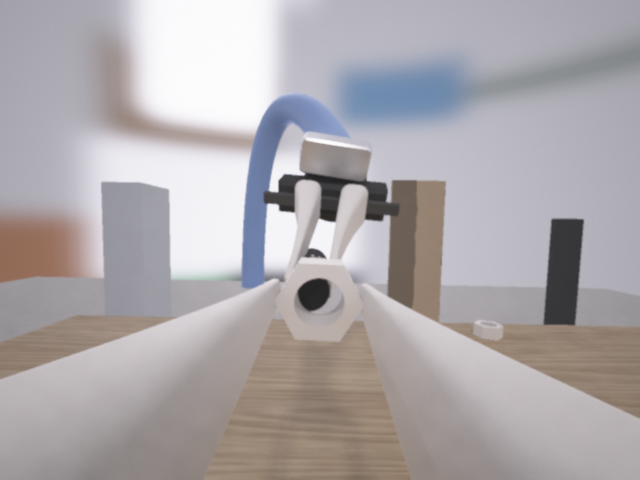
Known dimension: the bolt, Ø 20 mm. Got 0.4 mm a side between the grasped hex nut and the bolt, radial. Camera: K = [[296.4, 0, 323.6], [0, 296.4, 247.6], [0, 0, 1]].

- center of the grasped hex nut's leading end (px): (319, 292)
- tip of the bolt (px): (309, 291)
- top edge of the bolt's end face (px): (309, 272)
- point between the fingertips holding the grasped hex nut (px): (319, 292)
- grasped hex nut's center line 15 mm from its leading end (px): (319, 301)
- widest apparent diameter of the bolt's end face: 39 px
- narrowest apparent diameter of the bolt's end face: 38 px
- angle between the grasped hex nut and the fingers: 0°
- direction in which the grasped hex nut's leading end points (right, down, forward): [0.00, -0.11, 0.99]
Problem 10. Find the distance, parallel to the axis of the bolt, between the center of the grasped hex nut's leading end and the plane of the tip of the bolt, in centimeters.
Can't tell exactly when looking along the axis: roughly 0.00 to 0.50 cm. A look from the side would help.
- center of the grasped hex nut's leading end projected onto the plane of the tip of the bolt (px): (319, 292)
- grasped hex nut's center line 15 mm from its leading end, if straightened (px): (320, 301)
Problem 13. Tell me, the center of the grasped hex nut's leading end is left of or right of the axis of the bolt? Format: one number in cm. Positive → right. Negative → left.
0.48
